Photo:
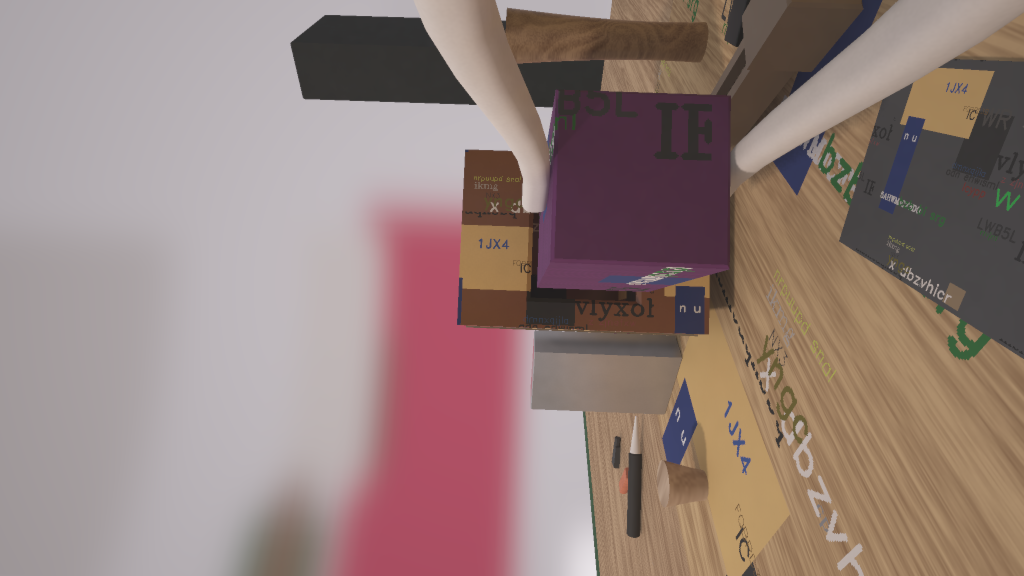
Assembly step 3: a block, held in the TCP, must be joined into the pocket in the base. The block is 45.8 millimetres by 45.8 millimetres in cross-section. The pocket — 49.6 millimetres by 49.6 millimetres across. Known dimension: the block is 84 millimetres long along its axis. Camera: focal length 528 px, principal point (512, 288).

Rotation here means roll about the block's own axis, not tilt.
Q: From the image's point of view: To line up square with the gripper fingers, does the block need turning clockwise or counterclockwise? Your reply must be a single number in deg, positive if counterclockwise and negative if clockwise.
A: 2.2
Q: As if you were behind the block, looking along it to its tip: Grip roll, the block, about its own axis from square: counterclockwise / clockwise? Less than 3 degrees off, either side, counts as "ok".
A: ok
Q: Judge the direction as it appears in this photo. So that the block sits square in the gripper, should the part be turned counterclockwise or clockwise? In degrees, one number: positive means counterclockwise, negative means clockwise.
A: 2.2
